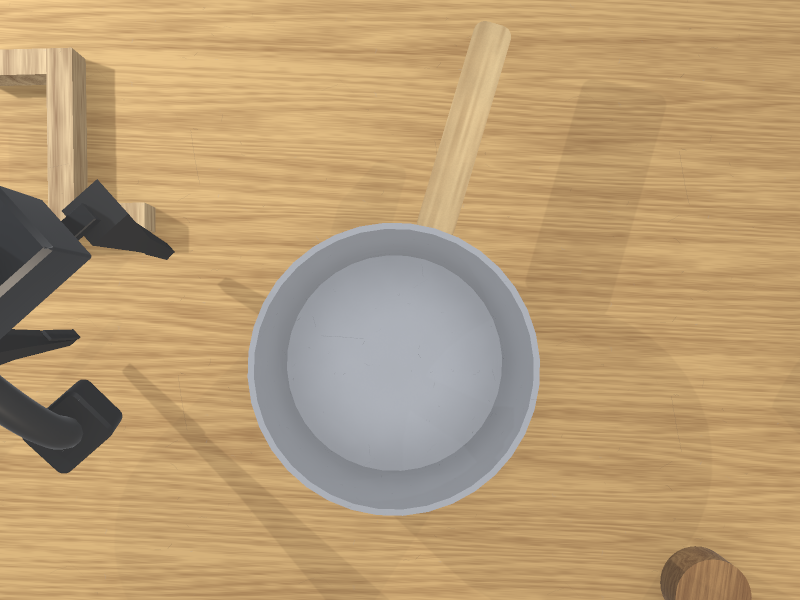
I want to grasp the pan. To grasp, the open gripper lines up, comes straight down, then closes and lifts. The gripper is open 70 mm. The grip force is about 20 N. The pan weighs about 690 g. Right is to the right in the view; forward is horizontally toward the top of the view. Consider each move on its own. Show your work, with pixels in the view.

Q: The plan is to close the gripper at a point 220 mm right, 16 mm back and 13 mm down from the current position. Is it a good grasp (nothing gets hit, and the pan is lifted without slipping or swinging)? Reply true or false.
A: Open fingertips: (436, 359) and (519, 284)
Their height above the table: 12 mm
Way in: clear.
The fingers overlap it by 48 mm from their tips.
Width at the pads: 12 mm
Once gripped, the pads press on it about 10° from head-on.
Weight: about 690 g
Center of mass: (397, 353), 71 mm horizontally from the middle of where it's gripped
That's more twist than the pads can resist.
Answer: false

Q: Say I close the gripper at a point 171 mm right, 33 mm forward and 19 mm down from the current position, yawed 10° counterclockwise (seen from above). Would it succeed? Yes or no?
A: Open fingertips: (366, 287) and (434, 201)
Their height above the table: 6 mm
Way in: a finger hits the pan at (443, 190).
Answer: No

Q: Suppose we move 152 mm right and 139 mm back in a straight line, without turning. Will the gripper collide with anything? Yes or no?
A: Path of the gripper's tip: (120, 294) to (369, 524)
Height above the table: 25 mm to 25 mm
After 72 mm, a finger hits the pan at (255, 330).
Answer: Yes

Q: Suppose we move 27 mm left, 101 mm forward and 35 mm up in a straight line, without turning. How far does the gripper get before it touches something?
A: Path of the gripper's tip: (120, 294) to (51, 113)
Height above the table: 25 mm to 60 mm
Nothing is in the way.
Answer: All the way
